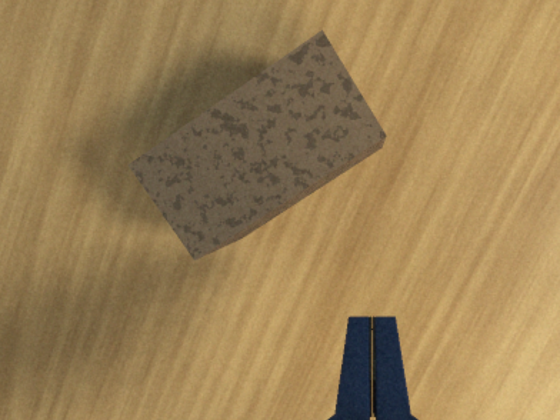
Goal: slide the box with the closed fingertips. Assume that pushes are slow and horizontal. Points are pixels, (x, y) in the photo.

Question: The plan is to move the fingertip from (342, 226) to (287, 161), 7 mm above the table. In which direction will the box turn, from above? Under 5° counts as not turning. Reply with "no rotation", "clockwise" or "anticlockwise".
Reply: no rotation
